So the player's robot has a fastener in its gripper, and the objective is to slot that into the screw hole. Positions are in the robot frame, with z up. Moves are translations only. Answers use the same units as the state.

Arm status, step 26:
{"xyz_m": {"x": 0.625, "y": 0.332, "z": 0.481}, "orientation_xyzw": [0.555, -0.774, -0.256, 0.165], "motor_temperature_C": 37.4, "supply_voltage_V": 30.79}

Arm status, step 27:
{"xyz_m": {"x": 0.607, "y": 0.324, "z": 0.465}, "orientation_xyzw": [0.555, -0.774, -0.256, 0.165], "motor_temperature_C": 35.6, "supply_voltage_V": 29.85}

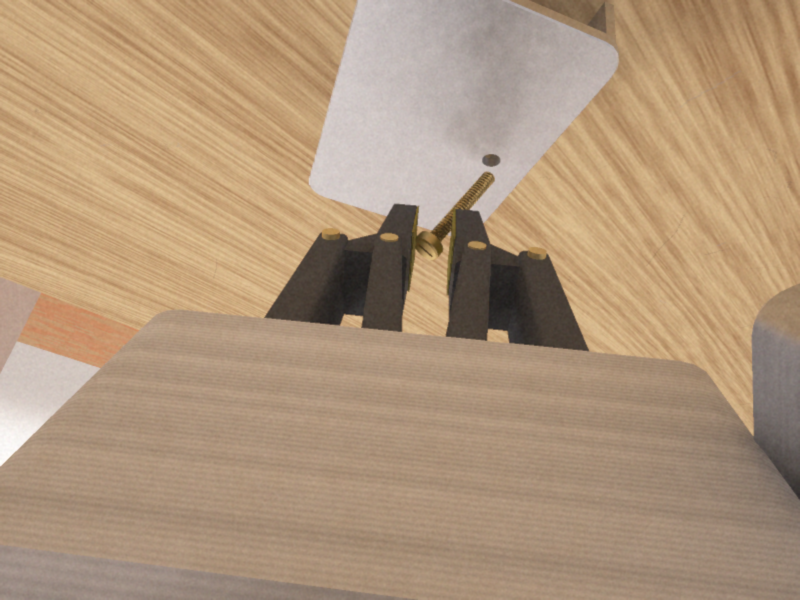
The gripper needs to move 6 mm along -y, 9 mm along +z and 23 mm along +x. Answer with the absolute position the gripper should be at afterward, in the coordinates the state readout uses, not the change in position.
{"x": 0.630, "y": 0.318, "z": 0.474}
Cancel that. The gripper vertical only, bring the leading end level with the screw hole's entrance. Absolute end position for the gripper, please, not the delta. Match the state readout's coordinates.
{"x": 0.607, "y": 0.324, "z": 0.459}
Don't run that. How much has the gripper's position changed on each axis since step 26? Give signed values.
{"x": -0.018, "y": -0.008, "z": -0.016}
